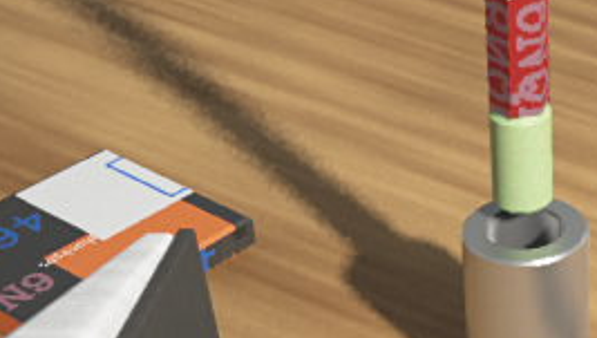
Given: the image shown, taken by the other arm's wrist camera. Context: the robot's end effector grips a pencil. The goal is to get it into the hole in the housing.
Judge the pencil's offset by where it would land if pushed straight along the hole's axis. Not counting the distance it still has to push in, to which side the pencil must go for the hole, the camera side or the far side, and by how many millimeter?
To the camera side, 3 mm.
